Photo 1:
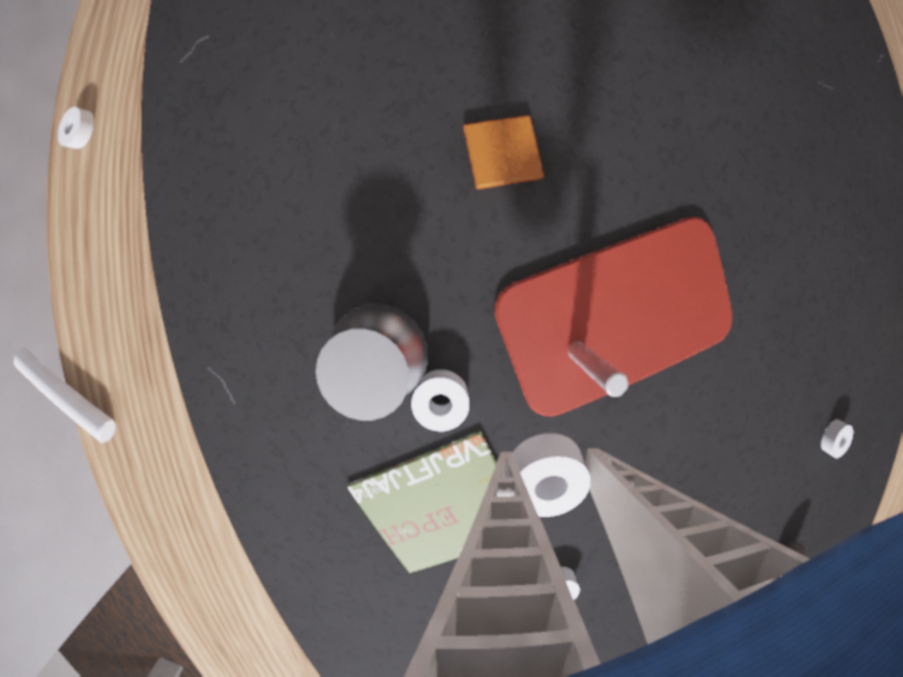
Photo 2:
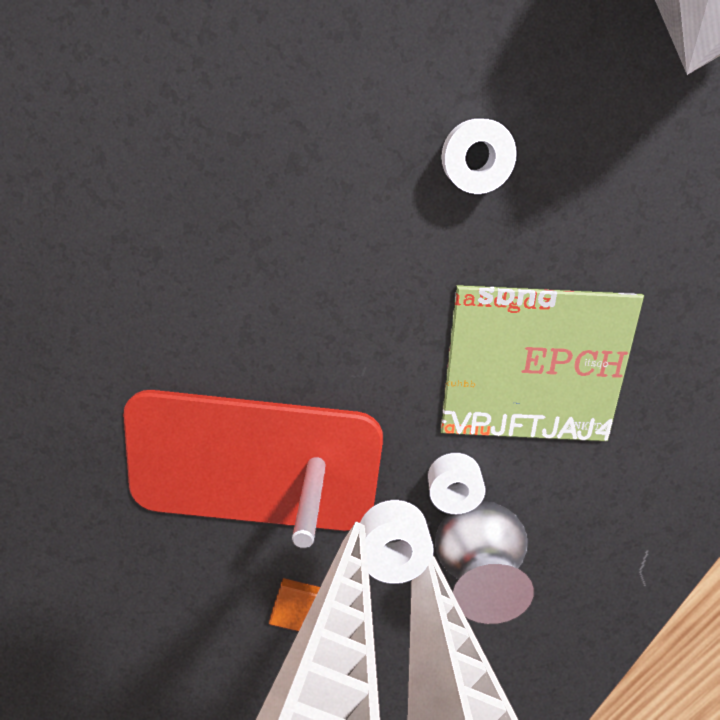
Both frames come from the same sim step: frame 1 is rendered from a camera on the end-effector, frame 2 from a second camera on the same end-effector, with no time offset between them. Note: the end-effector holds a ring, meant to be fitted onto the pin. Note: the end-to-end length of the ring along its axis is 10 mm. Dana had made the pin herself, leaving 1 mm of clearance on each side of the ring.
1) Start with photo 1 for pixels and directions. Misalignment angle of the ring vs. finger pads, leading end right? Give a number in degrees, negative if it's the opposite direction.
2
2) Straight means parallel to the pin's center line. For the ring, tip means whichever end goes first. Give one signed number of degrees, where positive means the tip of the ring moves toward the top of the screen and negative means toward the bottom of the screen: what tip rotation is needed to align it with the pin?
-8
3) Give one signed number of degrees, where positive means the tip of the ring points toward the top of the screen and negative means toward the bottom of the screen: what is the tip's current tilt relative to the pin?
8
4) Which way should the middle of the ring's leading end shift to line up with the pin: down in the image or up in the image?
Up
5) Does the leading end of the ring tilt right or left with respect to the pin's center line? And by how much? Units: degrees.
Right, 2°
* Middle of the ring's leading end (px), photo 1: (544, 463)
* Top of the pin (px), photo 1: (617, 385)
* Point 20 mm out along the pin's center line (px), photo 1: (651, 414)
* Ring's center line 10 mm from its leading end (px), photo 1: (551, 488)
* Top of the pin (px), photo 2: (302, 540)
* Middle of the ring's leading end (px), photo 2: (392, 529)
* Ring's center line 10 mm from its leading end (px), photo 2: (396, 552)
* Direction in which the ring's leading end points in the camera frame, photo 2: [-0.07, -0.29, 0.95]
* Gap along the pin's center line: 4 mm
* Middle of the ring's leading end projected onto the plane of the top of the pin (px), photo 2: (392, 519)
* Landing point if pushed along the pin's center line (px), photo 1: (541, 455)
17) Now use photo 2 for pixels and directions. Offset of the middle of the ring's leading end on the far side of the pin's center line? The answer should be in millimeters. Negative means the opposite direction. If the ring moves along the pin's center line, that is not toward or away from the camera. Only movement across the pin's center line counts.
-10
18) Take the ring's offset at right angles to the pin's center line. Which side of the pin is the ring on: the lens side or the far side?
the lens side
